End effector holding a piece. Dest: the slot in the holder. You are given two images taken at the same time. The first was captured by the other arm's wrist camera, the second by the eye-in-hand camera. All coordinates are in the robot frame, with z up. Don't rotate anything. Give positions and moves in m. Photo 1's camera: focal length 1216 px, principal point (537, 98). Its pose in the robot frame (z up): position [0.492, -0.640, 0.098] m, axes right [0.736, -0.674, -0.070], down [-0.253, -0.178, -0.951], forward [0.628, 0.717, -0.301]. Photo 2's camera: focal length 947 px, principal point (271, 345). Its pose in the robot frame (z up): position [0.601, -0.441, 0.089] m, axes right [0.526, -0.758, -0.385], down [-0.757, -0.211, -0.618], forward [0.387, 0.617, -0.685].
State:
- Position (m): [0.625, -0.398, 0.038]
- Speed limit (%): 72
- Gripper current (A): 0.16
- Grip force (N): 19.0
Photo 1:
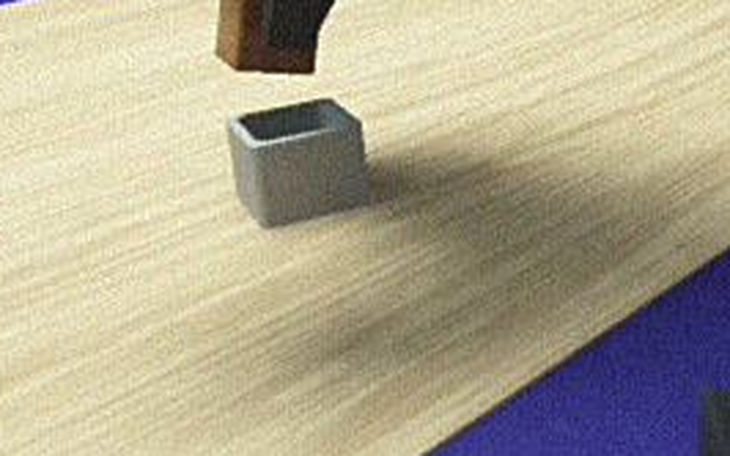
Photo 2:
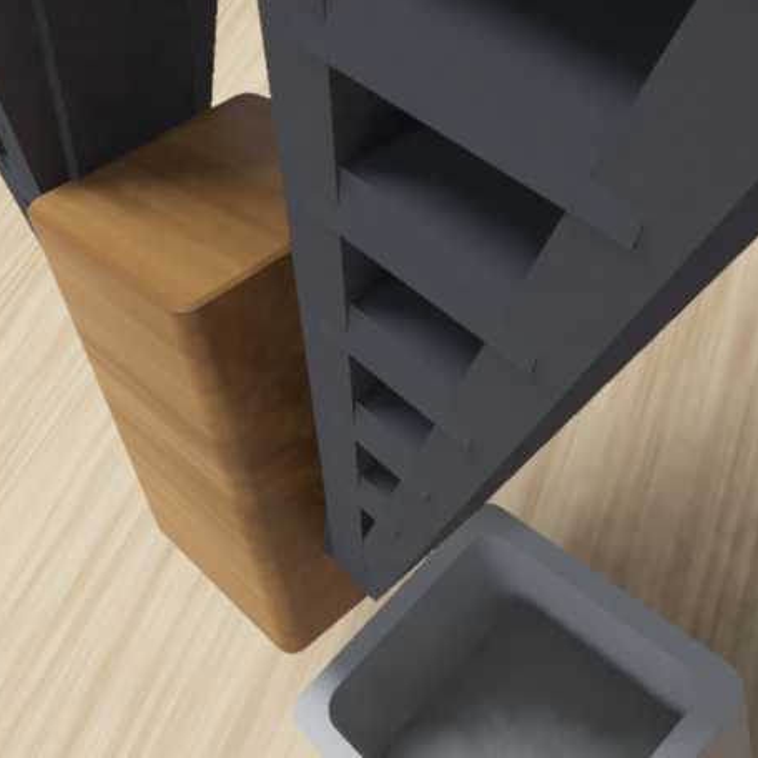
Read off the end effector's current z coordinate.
0.038 m
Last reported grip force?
19.0 N
